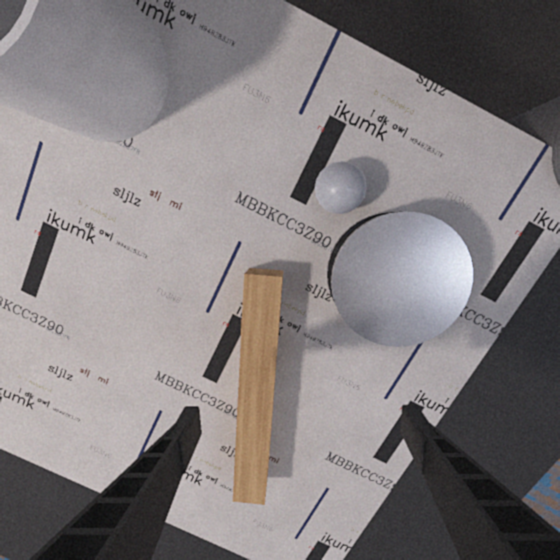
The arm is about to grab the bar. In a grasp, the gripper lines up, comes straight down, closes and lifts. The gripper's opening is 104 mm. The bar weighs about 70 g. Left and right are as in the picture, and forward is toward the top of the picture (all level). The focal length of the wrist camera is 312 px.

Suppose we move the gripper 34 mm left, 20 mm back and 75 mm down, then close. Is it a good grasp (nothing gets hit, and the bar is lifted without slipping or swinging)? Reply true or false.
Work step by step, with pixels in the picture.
Open fingertips: [187, 381] and [321, 379]
Their height above the table: 6 mm
Way in: clear.
The fingers overlap it by 20 mm from their tips.
Width at the pads: 26 mm
Once gripped, the pads press on it head-on.
Weight: about 70 g
Center of mass: [257, 388], 3 mm horizontally from the middle of where it's gripped
The pads can hold that.
Answer: true
